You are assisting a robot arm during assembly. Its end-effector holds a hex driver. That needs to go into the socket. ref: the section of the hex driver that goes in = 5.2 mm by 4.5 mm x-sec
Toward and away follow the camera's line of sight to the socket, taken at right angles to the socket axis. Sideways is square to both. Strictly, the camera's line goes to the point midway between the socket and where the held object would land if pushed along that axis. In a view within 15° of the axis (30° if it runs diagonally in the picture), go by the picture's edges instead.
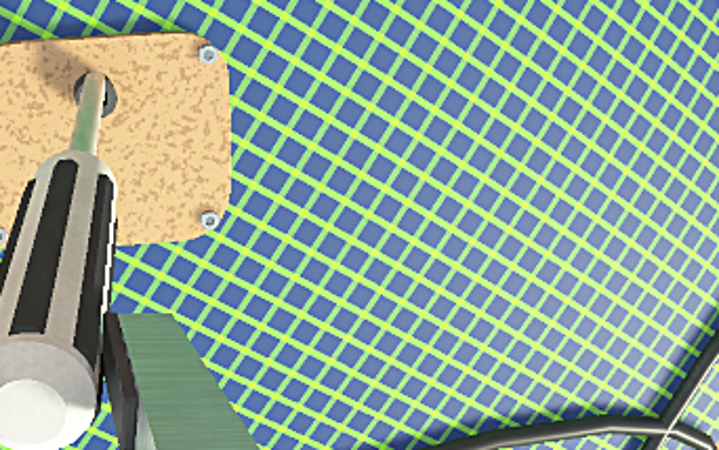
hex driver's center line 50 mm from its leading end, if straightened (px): [121, 142]
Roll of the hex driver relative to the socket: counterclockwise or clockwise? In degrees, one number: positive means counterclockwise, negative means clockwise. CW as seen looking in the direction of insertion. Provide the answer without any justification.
-4
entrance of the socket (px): [96, 98]
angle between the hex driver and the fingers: 8 deg
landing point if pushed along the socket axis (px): [95, 79]
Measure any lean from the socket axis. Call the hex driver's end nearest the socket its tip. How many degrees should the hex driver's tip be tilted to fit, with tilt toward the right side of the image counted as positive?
-8°
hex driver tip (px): [95, 80]
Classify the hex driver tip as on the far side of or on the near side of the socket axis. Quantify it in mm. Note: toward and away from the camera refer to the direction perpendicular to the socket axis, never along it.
near side, 4.5 mm
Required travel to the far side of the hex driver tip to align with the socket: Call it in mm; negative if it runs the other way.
4.5
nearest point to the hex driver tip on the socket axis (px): [96, 99]
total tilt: 8 deg
